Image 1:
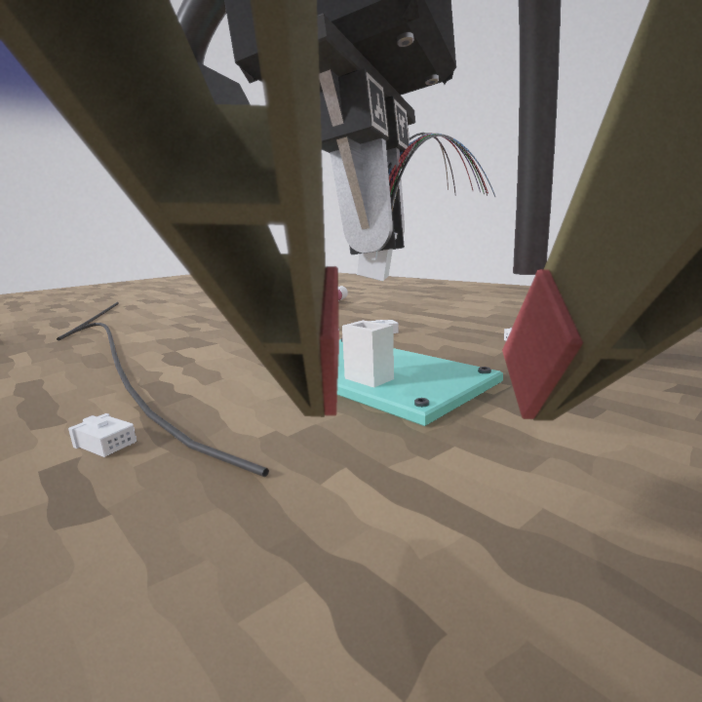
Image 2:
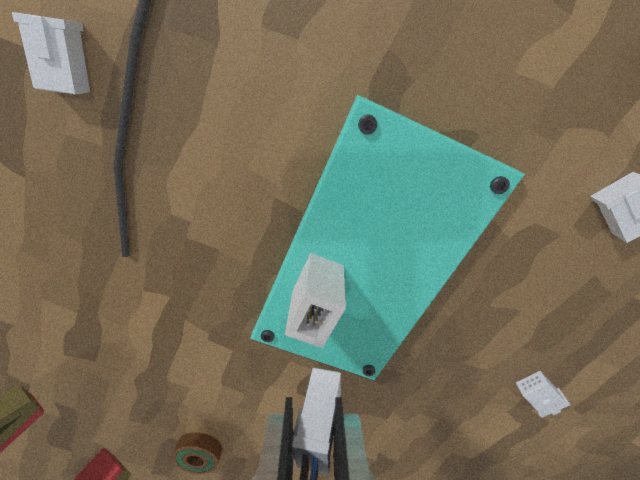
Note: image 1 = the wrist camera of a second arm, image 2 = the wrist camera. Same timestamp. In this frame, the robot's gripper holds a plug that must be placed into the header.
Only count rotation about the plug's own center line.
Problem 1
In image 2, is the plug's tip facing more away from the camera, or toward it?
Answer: away

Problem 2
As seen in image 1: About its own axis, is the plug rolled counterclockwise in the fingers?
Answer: yes

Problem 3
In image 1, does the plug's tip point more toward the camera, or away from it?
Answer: away

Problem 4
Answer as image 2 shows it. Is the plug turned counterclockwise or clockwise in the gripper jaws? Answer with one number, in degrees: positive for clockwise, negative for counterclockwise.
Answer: -2.9
